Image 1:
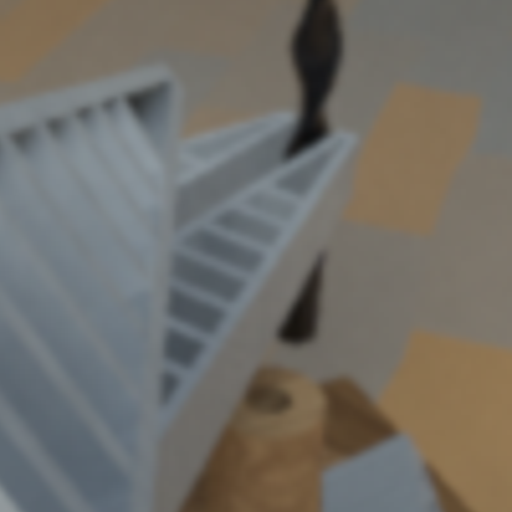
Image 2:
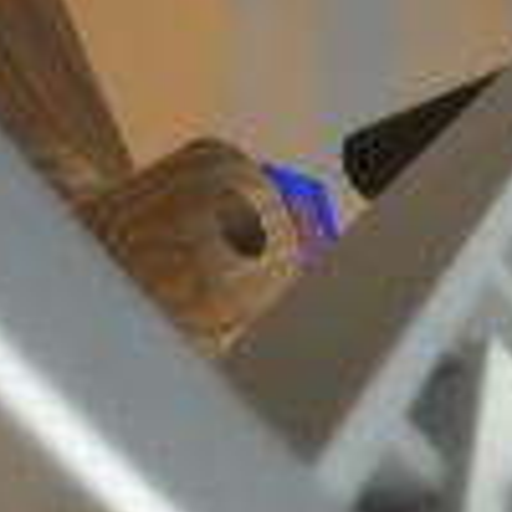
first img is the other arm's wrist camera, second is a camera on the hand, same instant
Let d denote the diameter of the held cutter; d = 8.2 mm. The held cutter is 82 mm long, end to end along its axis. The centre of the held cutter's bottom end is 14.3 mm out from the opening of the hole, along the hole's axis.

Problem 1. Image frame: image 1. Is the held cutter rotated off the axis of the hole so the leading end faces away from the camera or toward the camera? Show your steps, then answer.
If it were straight, the held cutter would be seen about 55° from end-on
It's seen about 49° from end-on
Its tail end leans 55 - 49 = 6° toward the camera, so its leading end points away from the camera
=> away
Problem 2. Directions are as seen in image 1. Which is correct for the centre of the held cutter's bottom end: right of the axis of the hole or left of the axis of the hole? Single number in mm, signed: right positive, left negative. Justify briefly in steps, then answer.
Leading end at (294, 333), hole at (268, 400)
Gap along the axis ≈ 14.3 mm
Pushed straight in, it lands at (290, 395)
Its miss has a component of 21.7 px right
Scale that way ≈ 5.38 px/mm
Offset = 21.7 / 5.38 = 4.0 mm
=> 4.0
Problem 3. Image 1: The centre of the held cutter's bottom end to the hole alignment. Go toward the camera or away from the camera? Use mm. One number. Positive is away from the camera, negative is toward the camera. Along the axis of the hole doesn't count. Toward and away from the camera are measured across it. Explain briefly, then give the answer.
Image 1: leading end at (294, 333), hole at (268, 400)
Image 2: leading end at (359, 169), hole at (240, 223)
Let g be the gap along the axis, d the offset away from image 1's camera, and s the offset to the right in image 1
s ≈ 4.0 mm
In image 1 it looks 12.3 mm out along the axis: 0.79 g + 0.62 d - 0.01 s = 12.3
In image 2 it looks 0.9 mm across the axis (down is positive): -0.82 d + 0.58 s = 0.9
Solving: g = 14.3 mm, d = 1.7 mm
=> -1.7
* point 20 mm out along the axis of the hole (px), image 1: (273, 311)
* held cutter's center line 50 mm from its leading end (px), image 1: (312, 95)
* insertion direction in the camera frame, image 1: [-0.04, 0.86, 0.51]
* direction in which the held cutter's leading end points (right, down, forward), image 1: [-0.04, 0.80, 0.59]
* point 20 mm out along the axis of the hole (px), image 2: (381, 148)
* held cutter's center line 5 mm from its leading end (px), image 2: (396, 154)
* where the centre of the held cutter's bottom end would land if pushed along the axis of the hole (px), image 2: (261, 221)
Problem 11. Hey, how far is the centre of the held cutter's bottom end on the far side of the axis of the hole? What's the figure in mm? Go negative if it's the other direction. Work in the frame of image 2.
4.3
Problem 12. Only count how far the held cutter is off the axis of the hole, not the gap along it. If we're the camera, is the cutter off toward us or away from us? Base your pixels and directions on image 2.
away from us
